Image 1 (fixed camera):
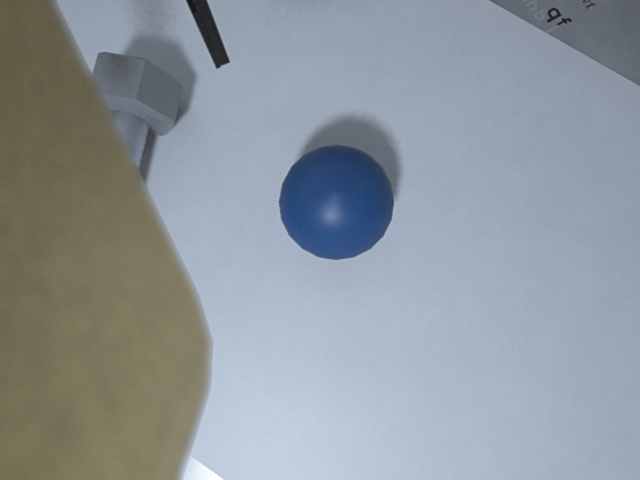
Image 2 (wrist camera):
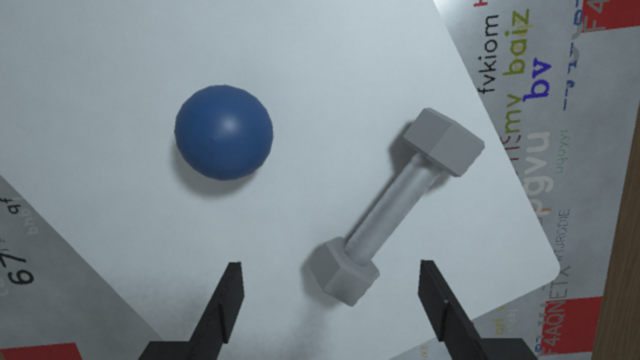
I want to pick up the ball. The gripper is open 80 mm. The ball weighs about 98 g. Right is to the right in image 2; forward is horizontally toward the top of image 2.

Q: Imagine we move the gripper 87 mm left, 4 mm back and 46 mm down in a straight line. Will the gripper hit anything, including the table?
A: No.
